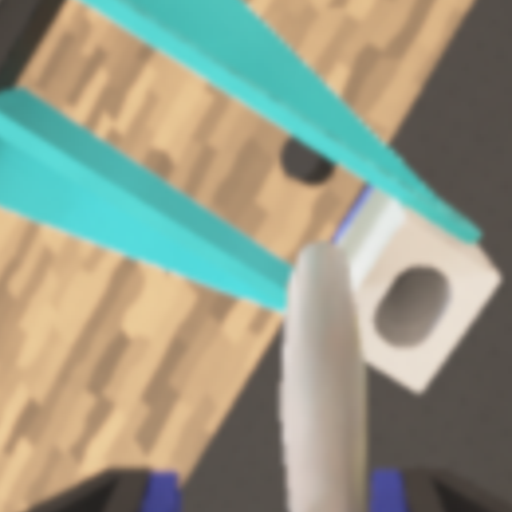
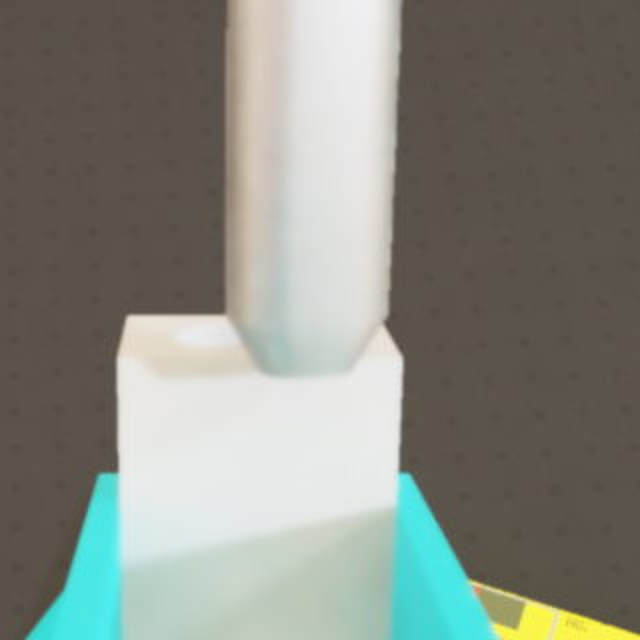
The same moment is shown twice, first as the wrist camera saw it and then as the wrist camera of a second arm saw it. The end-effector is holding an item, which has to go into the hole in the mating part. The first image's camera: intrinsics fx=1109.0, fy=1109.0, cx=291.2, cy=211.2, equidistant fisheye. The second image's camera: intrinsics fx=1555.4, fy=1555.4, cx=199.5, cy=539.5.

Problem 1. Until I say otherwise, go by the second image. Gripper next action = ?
Turn the item 14 degrees clockwise, as seen from its tail end. Move the item 3.8 mm left and 14.9 mm farther from the camera. Then guide it straight in.
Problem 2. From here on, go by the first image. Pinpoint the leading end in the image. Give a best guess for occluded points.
(317, 272)
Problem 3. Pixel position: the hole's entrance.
(413, 307)
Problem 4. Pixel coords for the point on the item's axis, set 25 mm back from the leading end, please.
(320, 323)
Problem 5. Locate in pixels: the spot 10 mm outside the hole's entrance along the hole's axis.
(421, 328)
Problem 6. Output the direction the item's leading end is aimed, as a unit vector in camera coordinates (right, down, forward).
[0.01, -0.20, 0.98]
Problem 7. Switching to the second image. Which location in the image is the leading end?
(305, 370)
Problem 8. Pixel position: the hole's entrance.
(256, 335)
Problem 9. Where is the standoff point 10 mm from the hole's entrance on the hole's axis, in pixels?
(257, 210)
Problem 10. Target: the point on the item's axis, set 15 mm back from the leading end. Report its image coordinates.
(310, 156)
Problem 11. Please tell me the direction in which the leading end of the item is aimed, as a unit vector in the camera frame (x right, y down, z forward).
[0.00, 0.94, 0.34]
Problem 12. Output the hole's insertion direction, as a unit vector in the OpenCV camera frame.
[0.00, 0.95, 0.32]
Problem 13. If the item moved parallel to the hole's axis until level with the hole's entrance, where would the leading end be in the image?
(305, 376)
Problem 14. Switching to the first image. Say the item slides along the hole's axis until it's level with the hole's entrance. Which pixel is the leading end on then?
(317, 271)
